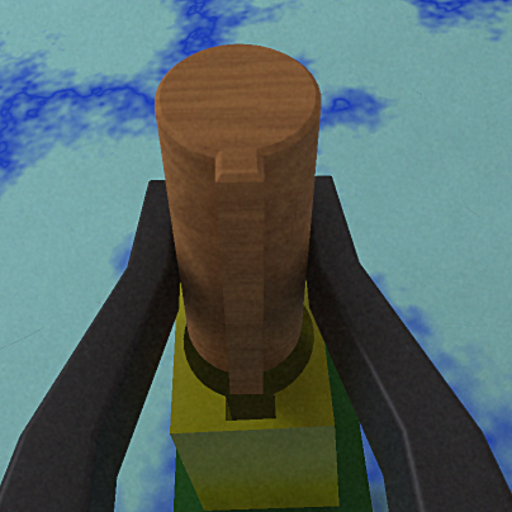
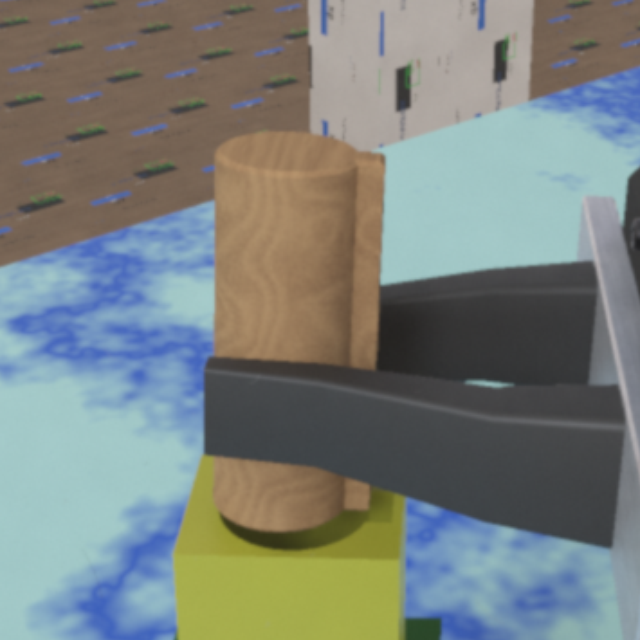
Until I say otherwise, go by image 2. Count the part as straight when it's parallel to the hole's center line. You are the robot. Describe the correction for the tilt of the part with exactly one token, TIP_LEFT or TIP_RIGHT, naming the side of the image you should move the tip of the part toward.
TIP_RIGHT
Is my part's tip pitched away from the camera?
No.
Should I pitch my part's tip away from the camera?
Yes.
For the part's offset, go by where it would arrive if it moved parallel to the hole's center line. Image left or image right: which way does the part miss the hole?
Image left
